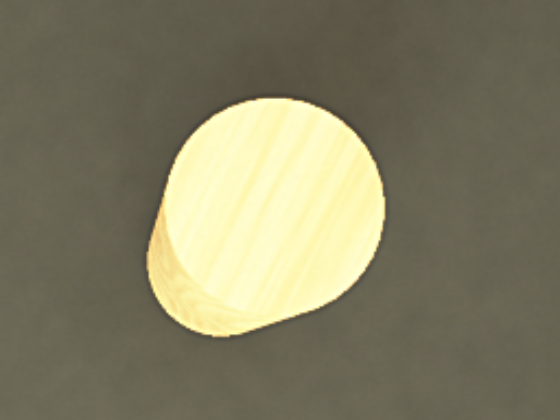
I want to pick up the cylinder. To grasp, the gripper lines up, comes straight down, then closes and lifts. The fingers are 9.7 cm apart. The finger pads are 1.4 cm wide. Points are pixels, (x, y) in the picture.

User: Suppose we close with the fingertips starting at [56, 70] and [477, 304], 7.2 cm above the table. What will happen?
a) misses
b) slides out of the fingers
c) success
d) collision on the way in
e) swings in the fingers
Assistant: a
